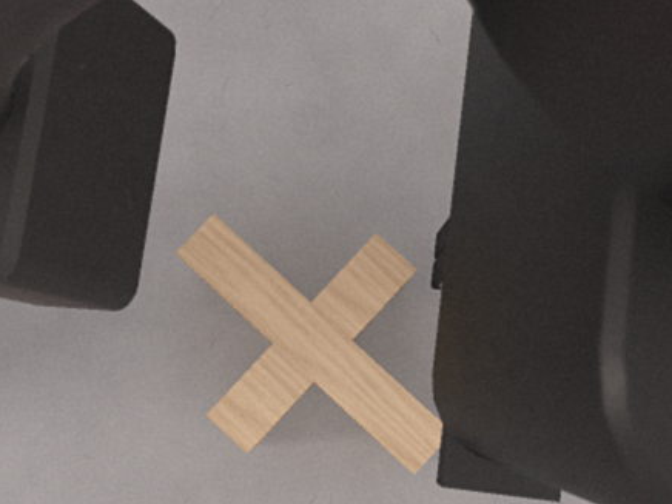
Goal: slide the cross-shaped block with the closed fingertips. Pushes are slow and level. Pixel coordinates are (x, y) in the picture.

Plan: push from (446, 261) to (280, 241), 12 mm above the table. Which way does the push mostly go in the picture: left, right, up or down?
left

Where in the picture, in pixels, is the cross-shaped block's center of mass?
(312, 346)

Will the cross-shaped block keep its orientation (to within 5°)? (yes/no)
no
